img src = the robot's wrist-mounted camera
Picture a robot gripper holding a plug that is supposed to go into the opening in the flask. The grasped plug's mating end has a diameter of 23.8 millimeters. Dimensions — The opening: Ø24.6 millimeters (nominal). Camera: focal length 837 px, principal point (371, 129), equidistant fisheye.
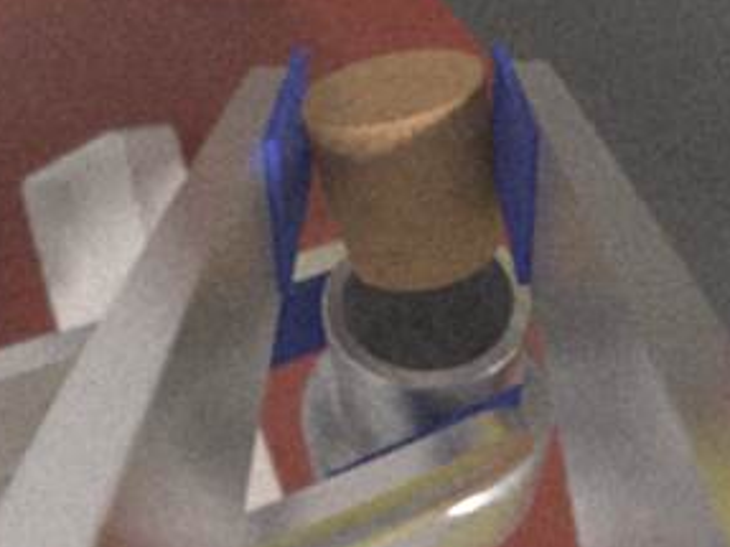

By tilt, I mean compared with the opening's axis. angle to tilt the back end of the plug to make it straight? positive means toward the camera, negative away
+19°

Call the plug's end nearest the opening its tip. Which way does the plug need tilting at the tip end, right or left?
Left

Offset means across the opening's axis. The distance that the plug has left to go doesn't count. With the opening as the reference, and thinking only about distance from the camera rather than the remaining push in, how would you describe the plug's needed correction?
Closer to the camera

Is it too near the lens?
No

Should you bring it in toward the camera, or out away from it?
In toward the camera
